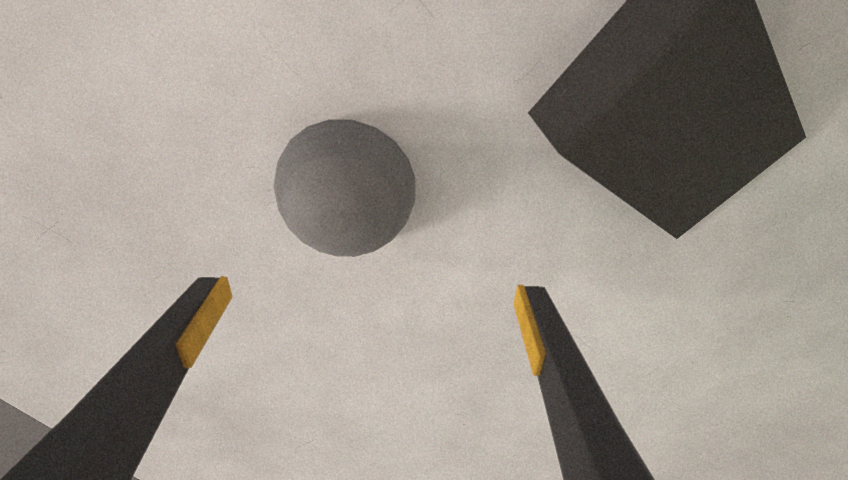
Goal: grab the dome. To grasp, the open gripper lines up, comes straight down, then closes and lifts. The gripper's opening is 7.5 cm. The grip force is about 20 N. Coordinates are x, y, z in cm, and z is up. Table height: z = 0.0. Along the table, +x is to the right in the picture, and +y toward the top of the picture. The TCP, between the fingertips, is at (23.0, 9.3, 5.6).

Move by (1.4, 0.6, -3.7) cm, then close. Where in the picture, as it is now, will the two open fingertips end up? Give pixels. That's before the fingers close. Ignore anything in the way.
(312, 202) and (539, 209)

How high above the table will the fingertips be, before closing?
2.0 cm

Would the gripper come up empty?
Yes
